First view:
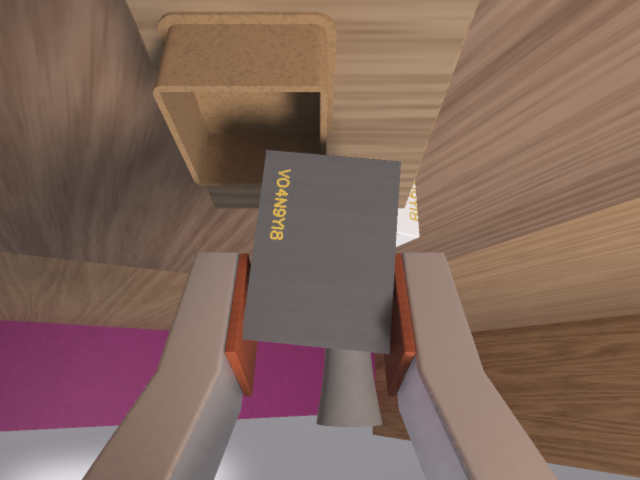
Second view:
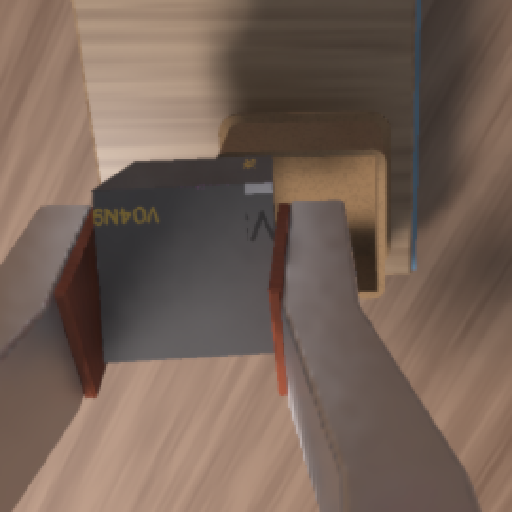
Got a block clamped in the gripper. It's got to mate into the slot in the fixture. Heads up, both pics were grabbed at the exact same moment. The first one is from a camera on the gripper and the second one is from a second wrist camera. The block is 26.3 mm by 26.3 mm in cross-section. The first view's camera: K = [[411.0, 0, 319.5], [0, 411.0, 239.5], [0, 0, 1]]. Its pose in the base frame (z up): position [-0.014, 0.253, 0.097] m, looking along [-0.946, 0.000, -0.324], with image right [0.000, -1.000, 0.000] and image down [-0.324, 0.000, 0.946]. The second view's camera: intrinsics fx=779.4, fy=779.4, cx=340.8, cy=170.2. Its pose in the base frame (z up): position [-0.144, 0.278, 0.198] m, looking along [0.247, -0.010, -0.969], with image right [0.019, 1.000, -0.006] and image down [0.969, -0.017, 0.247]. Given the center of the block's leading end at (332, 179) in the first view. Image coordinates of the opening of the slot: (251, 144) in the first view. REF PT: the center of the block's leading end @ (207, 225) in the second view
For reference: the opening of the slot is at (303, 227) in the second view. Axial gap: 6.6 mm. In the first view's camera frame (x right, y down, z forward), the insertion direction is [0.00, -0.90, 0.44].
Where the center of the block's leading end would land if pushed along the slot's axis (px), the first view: (331, 155)
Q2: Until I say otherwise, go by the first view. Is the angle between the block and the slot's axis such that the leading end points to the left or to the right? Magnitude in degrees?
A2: Right, 4.4°
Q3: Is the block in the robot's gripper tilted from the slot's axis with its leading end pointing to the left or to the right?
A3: Right
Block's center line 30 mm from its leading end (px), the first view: (319, 313)
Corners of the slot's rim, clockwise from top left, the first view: (159, 91), (320, 91), (320, 183), (200, 183)
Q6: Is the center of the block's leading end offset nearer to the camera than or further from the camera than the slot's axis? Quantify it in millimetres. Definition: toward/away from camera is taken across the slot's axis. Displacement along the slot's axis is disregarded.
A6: Further, 2.5 mm
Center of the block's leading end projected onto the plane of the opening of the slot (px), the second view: (212, 211)
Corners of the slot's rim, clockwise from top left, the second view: (222, 158), (378, 155), (378, 292), (233, 294)
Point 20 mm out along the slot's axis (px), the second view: (297, 276)
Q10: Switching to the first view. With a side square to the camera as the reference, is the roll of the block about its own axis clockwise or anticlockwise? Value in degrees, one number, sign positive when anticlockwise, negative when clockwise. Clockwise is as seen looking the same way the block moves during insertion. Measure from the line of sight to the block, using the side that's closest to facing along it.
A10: 1.0
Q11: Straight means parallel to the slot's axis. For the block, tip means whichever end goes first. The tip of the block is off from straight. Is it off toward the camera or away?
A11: toward
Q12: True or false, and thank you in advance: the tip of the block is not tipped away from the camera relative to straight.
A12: True
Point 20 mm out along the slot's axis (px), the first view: (244, 222)
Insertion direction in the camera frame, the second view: [0.00, -0.37, 0.93]
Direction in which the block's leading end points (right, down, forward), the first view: [0.10, -0.97, 0.21]
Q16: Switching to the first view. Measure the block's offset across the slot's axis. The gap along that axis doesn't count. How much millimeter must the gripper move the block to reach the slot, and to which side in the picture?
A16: 18.4 mm to the left
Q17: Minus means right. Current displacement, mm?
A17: -18.4 mm
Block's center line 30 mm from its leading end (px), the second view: (192, 263)
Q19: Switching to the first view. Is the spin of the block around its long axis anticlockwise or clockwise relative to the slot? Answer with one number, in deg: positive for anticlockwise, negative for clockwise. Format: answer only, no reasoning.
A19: 0.0
